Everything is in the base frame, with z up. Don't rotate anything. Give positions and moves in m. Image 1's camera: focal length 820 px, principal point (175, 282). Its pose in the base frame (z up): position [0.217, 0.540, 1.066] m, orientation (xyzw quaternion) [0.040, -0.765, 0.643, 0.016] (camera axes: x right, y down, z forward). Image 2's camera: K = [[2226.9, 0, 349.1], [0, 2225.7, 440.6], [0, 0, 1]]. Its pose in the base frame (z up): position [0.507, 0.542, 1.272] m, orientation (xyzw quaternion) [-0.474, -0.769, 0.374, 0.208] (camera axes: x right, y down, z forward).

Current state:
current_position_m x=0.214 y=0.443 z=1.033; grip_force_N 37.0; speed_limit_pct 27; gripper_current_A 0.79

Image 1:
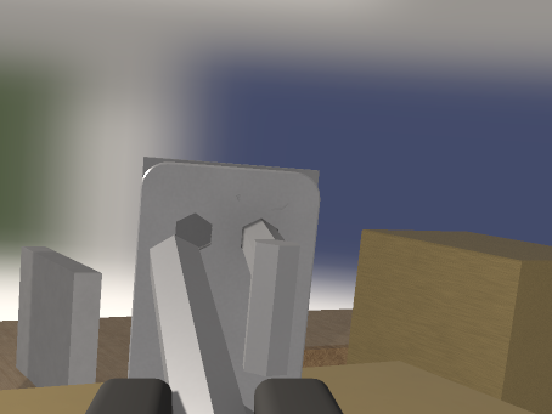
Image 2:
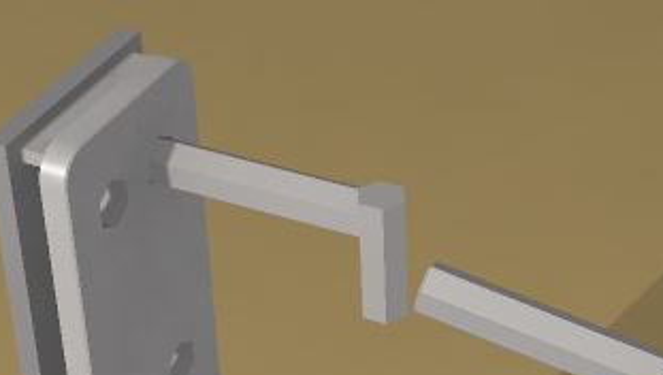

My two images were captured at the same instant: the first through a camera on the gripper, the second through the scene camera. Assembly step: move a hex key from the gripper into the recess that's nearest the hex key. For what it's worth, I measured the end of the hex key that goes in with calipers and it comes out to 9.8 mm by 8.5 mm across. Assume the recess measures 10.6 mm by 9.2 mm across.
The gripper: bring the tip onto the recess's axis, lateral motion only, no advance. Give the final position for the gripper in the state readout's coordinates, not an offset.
x=0.212 y=0.443 z=1.030
